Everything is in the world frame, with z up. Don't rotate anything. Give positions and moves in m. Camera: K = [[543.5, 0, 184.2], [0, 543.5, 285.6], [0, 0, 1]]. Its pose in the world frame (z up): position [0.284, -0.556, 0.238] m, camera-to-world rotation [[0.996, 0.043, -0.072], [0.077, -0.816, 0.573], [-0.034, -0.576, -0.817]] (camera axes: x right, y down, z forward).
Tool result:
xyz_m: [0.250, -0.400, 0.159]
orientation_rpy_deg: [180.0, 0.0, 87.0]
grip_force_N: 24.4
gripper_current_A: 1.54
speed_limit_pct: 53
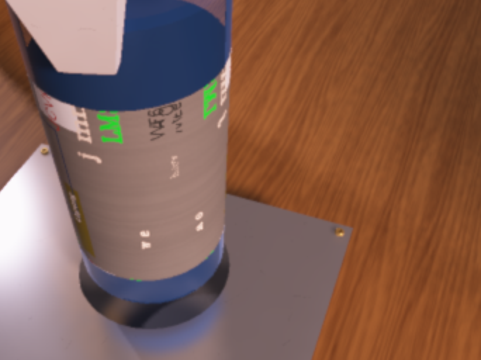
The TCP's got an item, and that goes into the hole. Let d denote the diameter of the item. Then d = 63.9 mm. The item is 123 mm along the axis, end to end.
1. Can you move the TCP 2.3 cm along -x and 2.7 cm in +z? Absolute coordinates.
[0.227, -0.400, 0.186]

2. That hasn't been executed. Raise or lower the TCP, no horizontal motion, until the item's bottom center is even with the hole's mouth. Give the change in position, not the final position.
[0.000, 0.000, -0.012]
